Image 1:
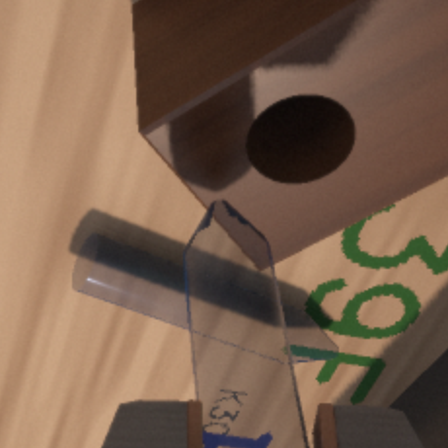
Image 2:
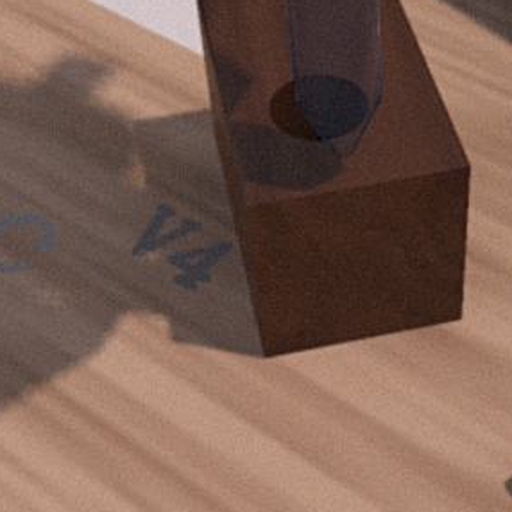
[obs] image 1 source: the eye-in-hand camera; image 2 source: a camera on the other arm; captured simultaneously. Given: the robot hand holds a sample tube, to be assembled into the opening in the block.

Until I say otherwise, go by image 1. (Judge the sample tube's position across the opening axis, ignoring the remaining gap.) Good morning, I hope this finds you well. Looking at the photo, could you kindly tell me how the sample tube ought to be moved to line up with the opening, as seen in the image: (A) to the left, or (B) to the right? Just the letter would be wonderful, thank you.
B
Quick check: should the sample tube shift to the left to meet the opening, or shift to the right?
It should shift to the right.
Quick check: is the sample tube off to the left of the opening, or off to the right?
It's off to the left.
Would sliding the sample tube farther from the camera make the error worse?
Yes
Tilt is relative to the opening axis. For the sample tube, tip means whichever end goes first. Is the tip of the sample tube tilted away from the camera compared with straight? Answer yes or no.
yes
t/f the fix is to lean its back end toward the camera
false
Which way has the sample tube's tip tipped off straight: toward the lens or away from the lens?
Away from the lens, by 2°.
